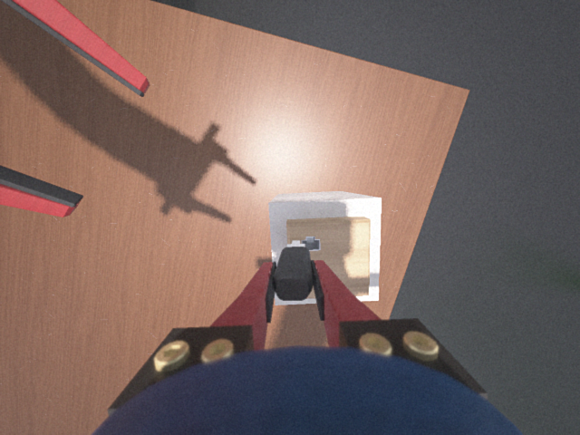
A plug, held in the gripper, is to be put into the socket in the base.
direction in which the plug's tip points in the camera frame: [0.05, -0.17, 0.98]

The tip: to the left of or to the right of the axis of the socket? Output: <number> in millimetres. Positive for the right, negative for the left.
-10.1

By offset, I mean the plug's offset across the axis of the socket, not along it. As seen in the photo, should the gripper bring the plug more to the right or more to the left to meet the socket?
It should bring it more to the right.
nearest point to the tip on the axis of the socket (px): [311, 248]
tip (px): [296, 248]

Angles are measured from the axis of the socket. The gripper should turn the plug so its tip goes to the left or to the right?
So the tip goes to the left.
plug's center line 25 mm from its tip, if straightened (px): [297, 263]
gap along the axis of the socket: 7.2 mm

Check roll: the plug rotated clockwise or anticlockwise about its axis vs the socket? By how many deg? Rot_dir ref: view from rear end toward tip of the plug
clockwise, 1°
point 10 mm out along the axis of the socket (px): [312, 249]
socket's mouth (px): [310, 245]
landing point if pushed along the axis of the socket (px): [296, 245]
